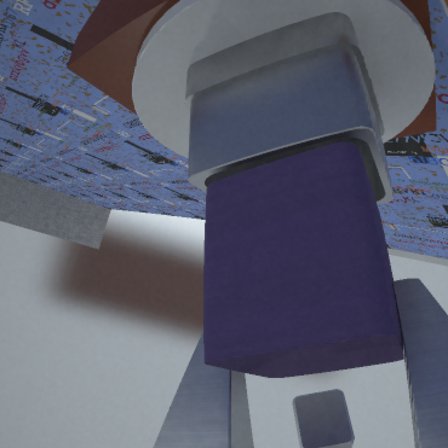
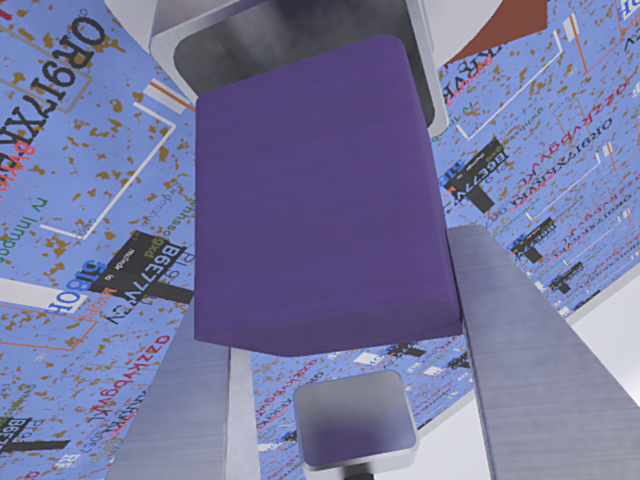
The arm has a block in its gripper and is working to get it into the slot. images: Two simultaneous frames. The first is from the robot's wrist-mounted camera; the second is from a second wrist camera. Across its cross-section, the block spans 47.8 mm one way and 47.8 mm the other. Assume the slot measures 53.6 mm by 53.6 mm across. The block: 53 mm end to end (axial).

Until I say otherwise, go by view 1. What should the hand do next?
Swing the block's tail end 11° away from the camera, pivoting on its leading end. Move the block 4.2 mm away from the camera. Then push it straight in.

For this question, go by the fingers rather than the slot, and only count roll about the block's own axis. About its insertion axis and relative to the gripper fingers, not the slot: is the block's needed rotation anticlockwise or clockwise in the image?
clockwise

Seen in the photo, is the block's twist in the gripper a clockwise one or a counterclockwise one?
It's a counterclockwise twist.
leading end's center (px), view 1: [300, 203]
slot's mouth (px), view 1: [303, 189]
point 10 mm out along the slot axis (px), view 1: [306, 215]
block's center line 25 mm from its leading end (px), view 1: [308, 271]
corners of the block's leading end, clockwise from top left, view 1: [200, 186], [354, 137], [381, 219], [265, 248]
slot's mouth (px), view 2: [315, 93]
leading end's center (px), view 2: [324, 125]
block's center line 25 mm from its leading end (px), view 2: [333, 216]
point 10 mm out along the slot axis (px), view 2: [318, 122]
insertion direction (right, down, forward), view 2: [-0.07, -0.85, 0.52]
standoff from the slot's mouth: 7.0 mm
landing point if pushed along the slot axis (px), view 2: [322, 105]
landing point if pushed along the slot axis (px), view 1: [298, 184]
